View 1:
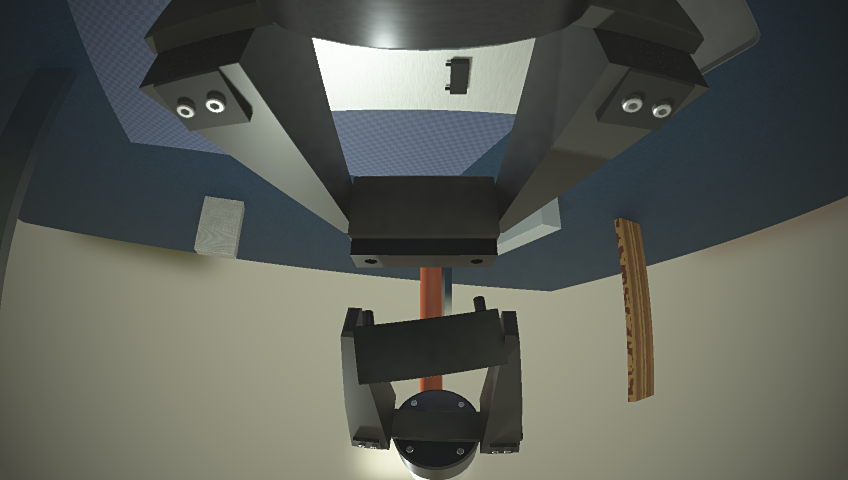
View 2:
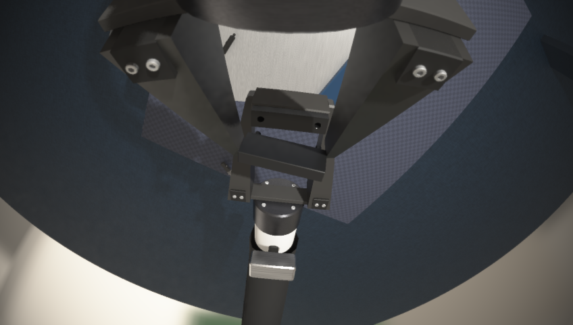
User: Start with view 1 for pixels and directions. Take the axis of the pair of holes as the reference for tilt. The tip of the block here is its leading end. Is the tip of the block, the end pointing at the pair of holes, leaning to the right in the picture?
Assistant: No

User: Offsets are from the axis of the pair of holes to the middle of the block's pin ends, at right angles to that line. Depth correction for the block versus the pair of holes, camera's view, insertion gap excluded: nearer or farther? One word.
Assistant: farther
